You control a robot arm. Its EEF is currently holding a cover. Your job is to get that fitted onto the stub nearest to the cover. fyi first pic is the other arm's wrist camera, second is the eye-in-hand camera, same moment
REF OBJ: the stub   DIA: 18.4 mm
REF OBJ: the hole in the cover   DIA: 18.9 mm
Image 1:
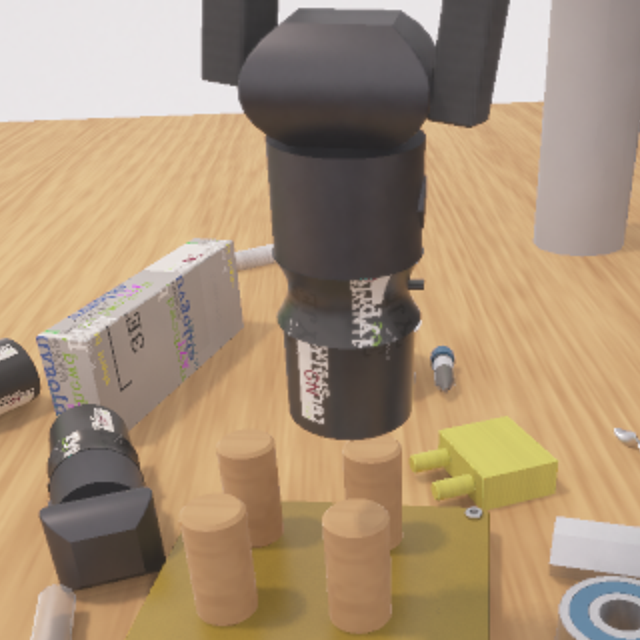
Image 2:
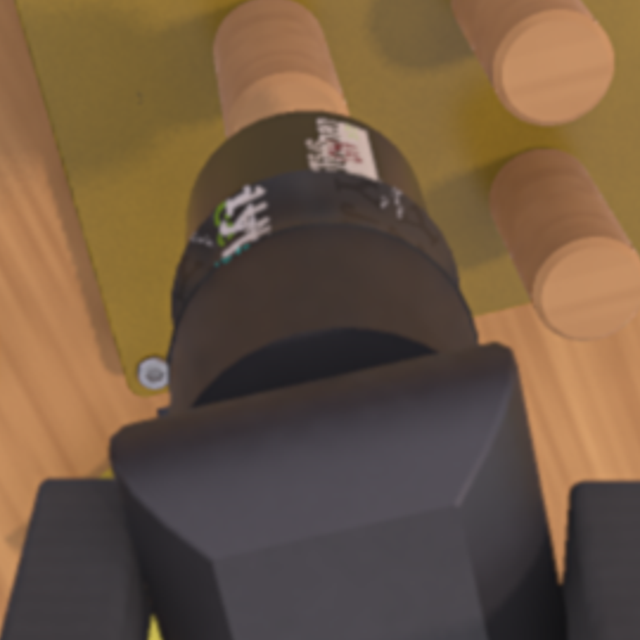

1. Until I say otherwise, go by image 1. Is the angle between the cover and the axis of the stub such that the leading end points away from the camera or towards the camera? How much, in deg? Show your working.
Leading end at [350, 406]
50 mm back along its center line: [346, 201]
If it were straight, that would be at [340, 196]
The difference has a component of 5.0 px towards the camera
At about 1.16 px/mm, that's 5.0 / 1.16 = 4.3 mm
Its back end leans asin(4.3 / 50) = 5° that way, so its leading end points away from the camera
Answer: away, 5°
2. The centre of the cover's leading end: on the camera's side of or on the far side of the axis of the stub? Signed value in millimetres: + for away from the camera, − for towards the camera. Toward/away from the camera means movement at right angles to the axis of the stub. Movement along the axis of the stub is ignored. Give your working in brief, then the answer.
Image 1: leading end at [350, 406], stub at [355, 514]
Image 2: leading end at [306, 222], stub at [289, 133]
Let g be the gap along the axis, d the offset away from image 1's camera, and s the offset to the right in image 1
s ≈ 0.1 mm
In image 1 it looks 26.6 mm out along the axis: 0.83 g + 0.56 d = 26.6
In image 2 it looks 11.4 mm out along the axis: 0.41 g + 0.9 d + 0.14 s = 11.4
Solving: g = 33.9 mm, d = -2.8 mm
Answer: -2.8
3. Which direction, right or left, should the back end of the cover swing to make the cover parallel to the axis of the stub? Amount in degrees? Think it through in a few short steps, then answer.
Leading end at [350, 406]
50 mm back along its center line: [346, 201]
If it were straight, that would be at [340, 196]
The difference has a component of 6.0 px right
At about 4.74 px/mm, that's 6.0 / 4.74 = 1.3 mm
Its back end leans asin(1.3 / 50) = 1° that way, so its leading end points left
Answer: left, 1°
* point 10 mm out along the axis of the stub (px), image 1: [354, 483]
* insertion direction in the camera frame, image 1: [0.03, 0.83, 0.55]
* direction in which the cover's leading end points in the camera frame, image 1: [0.00, 0.78, 0.62]
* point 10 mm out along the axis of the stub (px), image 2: [296, 162]
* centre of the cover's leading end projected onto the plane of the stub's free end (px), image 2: [282, 117]
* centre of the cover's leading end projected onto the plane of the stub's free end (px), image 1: [356, 520]
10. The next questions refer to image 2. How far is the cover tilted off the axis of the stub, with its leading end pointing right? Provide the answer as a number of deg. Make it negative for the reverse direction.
2
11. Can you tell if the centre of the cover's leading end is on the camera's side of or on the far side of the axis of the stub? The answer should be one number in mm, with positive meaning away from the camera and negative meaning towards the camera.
-2.8
